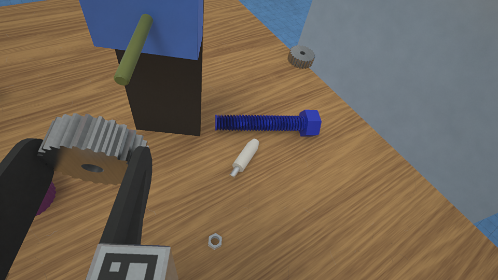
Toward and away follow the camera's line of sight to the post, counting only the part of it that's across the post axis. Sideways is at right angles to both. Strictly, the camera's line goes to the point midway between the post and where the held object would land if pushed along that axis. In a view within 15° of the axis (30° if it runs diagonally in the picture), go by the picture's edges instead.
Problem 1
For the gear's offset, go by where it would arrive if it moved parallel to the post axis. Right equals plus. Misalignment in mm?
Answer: 2.0 mm
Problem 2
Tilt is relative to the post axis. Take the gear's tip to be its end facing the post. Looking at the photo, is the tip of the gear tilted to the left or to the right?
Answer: To the left.
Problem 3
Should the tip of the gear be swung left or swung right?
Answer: It should be swung right.
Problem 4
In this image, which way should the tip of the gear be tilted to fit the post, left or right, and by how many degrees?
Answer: Right, 2 degrees
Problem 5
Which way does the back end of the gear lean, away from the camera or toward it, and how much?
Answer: Away from the camera, 7 degrees.
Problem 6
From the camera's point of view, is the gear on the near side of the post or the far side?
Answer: The far side.
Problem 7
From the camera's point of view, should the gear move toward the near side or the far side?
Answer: Toward the near side.
